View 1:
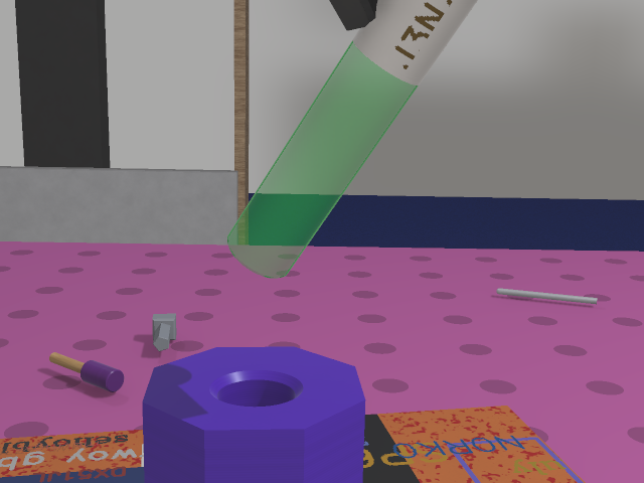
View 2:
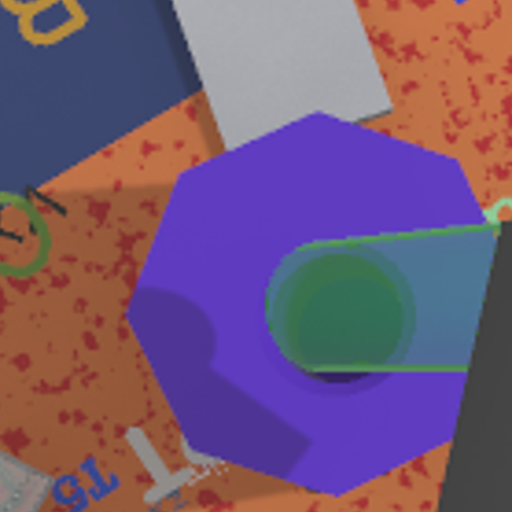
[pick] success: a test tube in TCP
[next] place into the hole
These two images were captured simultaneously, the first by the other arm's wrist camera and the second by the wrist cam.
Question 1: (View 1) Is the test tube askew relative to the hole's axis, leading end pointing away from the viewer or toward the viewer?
away
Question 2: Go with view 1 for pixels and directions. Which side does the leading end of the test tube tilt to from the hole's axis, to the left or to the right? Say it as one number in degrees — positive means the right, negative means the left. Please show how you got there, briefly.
Leading end at (256, 256)
50 mm back along its center line: (367, 90)
If it were straight, that would be at (257, 48)
The difference has a component of 107.1 px to the right
At about 4.37 px/mm, that's 107.1 / 4.37 = 24.5 mm
Its rear end leans asin(24.5 / 50) = 29° that way, so its leading end points to the left
Answer: -29
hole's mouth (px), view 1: (256, 387)
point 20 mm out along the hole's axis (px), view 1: (256, 312)
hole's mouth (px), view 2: (336, 317)
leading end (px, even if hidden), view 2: (321, 306)
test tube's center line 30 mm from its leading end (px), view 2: (448, 299)
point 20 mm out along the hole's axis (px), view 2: (328, 310)
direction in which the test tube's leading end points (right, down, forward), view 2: [-0.68, 0.07, 0.73]
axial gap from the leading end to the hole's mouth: 34.6 mm
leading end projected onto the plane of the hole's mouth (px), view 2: (336, 319)
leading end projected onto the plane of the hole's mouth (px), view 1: (255, 387)
